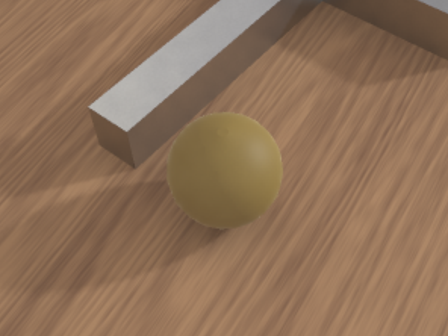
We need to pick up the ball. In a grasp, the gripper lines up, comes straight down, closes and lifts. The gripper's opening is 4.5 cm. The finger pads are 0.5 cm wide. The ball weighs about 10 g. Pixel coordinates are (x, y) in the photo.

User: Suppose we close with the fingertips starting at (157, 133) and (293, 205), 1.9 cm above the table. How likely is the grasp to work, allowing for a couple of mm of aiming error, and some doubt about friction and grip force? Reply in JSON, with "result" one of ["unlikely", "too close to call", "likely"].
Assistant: {"result": "too close to call"}
